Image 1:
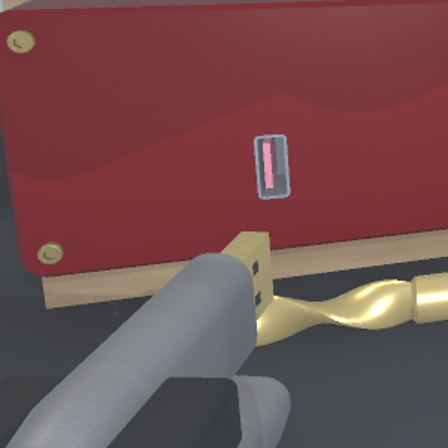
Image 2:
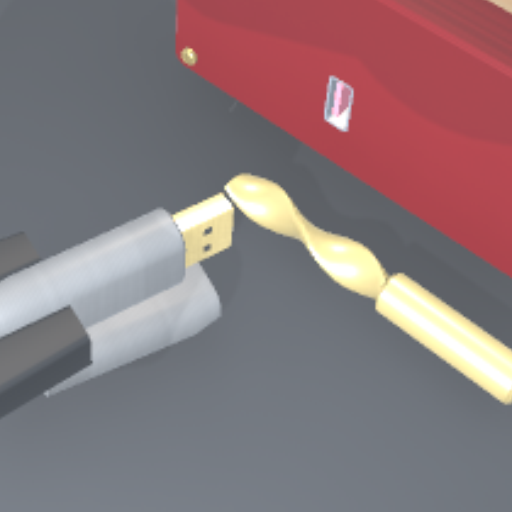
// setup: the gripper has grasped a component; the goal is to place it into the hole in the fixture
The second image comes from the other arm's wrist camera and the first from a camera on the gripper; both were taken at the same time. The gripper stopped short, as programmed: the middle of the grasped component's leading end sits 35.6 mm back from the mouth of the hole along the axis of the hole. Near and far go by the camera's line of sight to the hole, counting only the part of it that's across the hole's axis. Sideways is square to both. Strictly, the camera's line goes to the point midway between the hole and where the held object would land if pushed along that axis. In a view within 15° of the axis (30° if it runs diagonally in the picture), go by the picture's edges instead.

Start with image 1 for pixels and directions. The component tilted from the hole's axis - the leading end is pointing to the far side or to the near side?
Near side
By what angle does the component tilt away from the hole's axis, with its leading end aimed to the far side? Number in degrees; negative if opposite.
-5
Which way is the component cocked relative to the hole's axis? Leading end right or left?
Right
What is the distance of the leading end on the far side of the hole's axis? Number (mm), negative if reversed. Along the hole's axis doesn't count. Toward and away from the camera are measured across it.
3.7
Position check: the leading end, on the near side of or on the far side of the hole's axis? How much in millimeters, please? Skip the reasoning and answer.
3.7 mm to the far side
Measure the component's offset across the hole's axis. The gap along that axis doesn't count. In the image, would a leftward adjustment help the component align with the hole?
Yes
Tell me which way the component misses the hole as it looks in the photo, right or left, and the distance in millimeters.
Right, 1.2 millimeters
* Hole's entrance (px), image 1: (272, 166)
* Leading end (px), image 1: (258, 265)
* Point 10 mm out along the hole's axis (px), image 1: (268, 185)
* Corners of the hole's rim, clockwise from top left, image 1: (257, 138), (283, 136), (287, 194), (261, 196)
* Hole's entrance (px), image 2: (338, 104)
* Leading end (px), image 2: (227, 219)
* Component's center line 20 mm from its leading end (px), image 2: (135, 262)
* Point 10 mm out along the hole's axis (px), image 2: (308, 131)
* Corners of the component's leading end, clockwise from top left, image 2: (222, 191), (234, 208), (231, 246), (219, 230)
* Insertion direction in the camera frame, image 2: [0.64, -0.51, 0.57]
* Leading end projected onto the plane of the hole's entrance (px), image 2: (337, 117)
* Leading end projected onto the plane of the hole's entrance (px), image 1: (274, 184)
